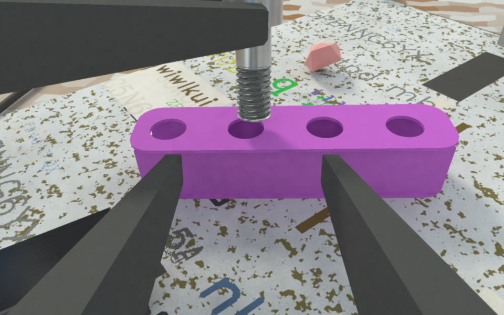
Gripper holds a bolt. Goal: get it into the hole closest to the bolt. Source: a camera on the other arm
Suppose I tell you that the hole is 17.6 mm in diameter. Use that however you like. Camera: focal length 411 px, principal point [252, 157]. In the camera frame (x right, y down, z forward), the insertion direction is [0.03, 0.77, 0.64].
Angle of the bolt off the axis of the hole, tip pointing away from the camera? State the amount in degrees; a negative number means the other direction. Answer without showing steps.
-12
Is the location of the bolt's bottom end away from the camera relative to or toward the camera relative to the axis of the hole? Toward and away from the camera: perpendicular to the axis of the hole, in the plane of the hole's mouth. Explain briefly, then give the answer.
Tip at [254, 116], hole at [245, 127]
Gap along the axis ≈ 7.7 mm
Pushed straight in, it lands at [254, 129]
Its miss has a component of 2.1 px toward the camera
Scale that way ≈ 1.22 px/mm
Offset = 2.1 / 1.22 = 1.7 mm
Answer: toward
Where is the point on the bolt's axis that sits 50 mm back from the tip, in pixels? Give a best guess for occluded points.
[252, 1]
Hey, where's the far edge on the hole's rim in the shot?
[245, 117]
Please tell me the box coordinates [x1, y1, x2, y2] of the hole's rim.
[227, 117, 264, 138]
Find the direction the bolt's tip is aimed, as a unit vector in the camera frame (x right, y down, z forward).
[0.02, 0.88, 0.47]
